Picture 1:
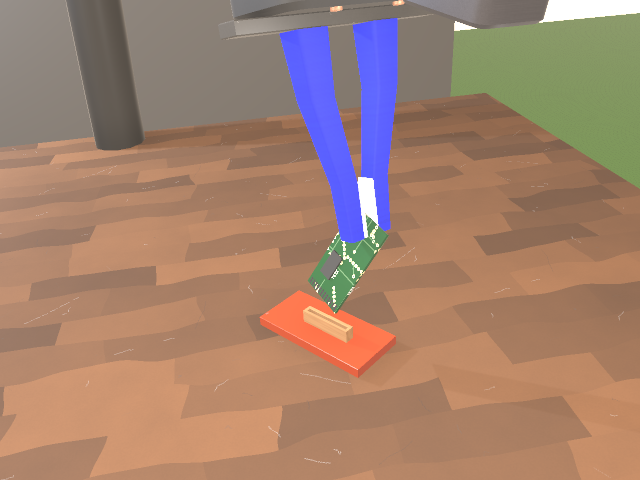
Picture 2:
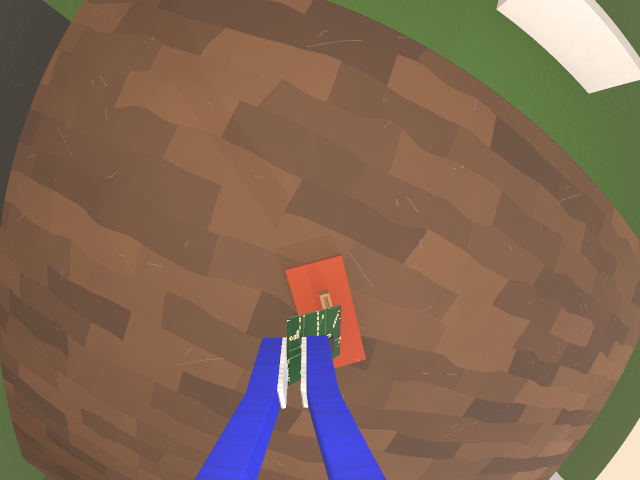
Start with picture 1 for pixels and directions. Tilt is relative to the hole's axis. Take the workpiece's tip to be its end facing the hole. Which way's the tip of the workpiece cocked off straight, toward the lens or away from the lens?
Toward

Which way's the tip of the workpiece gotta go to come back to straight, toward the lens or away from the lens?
Away

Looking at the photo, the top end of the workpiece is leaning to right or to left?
right

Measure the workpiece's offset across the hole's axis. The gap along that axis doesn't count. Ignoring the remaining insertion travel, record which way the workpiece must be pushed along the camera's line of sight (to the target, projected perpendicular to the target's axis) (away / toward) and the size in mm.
Away, 1 mm

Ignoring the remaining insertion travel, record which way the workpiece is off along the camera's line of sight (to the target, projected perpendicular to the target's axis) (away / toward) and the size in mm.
Toward, 1 mm

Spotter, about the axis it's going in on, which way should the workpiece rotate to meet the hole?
Counterclockwise

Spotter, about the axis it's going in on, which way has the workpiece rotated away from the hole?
Clockwise

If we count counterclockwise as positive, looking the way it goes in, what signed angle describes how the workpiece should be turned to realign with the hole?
13°

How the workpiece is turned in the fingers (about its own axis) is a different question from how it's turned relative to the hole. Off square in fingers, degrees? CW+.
+5°

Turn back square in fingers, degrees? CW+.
-5°

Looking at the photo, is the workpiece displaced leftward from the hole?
Yes

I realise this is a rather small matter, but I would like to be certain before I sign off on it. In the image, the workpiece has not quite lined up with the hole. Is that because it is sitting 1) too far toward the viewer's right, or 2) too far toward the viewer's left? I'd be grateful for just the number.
2

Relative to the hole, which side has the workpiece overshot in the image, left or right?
Left
